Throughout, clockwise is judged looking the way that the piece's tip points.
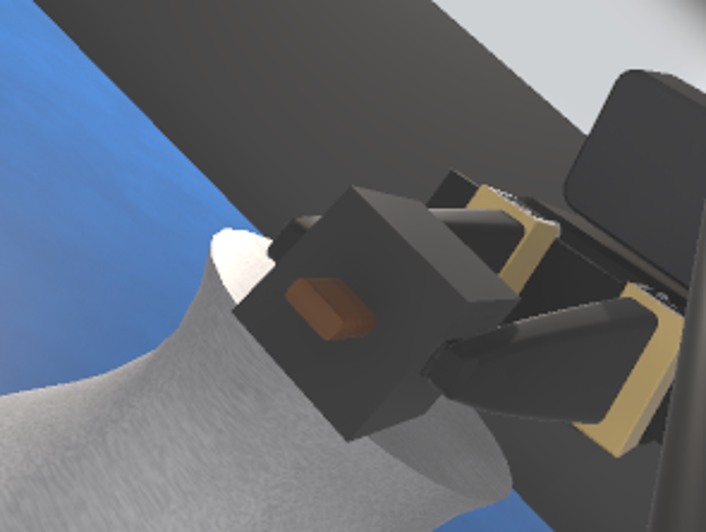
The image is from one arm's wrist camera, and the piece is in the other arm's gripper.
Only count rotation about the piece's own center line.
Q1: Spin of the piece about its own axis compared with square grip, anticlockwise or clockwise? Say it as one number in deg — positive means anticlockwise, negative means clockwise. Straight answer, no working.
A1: +8.2
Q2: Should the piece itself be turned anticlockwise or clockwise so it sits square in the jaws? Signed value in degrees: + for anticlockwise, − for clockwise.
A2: -8.2
